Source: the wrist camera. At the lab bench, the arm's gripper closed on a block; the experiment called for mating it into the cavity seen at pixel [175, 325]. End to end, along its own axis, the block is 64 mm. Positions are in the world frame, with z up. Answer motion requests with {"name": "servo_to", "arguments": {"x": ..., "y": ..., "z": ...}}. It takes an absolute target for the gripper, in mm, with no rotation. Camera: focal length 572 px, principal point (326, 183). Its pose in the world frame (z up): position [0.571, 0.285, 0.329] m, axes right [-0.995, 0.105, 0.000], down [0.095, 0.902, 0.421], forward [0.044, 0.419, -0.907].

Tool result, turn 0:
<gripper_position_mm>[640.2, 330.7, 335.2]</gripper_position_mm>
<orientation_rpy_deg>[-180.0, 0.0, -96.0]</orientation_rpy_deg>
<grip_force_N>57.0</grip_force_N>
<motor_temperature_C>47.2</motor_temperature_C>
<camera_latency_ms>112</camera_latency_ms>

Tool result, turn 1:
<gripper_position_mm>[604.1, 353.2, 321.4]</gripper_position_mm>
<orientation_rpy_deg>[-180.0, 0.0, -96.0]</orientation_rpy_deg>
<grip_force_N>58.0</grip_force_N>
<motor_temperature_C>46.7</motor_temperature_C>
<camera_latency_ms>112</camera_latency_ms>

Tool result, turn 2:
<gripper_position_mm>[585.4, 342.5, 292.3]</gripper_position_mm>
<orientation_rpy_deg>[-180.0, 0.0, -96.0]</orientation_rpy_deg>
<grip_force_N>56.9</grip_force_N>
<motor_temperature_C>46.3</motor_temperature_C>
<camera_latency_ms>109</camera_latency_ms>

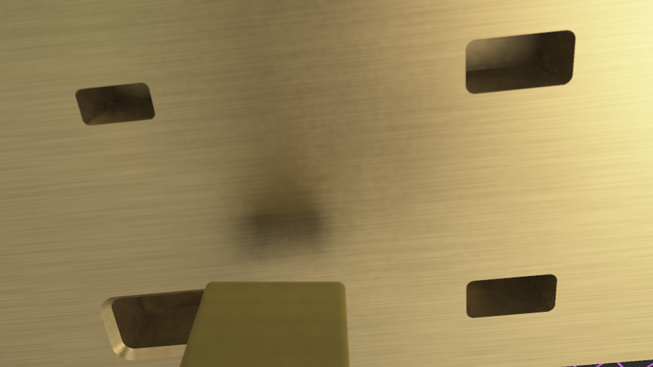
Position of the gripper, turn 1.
[604.1, 353.2, 321.4]
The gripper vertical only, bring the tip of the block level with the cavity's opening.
{"name": "servo_to", "arguments": {"x": 585.4, "y": 342.5, "z": 279.2}}
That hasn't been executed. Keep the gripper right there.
{"name": "servo_to", "arguments": {"x": 585.4, "y": 342.5, "z": 292.3}}
